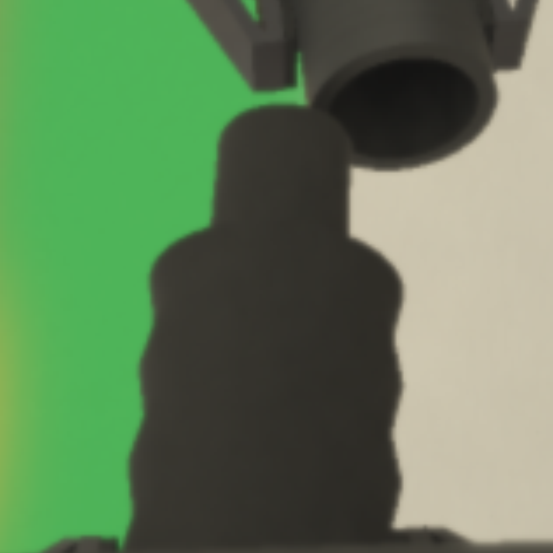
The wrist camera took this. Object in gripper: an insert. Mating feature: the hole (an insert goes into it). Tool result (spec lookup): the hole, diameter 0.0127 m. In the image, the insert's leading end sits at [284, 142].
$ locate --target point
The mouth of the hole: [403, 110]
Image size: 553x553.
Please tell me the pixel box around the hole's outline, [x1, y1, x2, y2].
[328, 57, 478, 159]
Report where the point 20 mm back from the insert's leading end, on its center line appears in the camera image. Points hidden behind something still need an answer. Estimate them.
[271, 349]
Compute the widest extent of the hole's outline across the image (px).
152
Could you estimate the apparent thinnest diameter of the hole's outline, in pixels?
99
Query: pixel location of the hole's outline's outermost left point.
[328, 123]
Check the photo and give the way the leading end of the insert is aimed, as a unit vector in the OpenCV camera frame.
[0.11, -0.83, 0.54]
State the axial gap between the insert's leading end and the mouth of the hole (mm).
2.4
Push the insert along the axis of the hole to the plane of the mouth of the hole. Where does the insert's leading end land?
[281, 121]
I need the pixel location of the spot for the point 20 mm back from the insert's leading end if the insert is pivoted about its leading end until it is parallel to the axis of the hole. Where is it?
[311, 339]
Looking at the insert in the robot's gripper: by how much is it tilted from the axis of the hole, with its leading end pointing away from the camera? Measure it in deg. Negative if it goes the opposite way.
-2.9
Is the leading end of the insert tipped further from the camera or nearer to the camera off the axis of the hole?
nearer
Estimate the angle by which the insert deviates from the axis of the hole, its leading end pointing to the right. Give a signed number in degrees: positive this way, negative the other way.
9.1
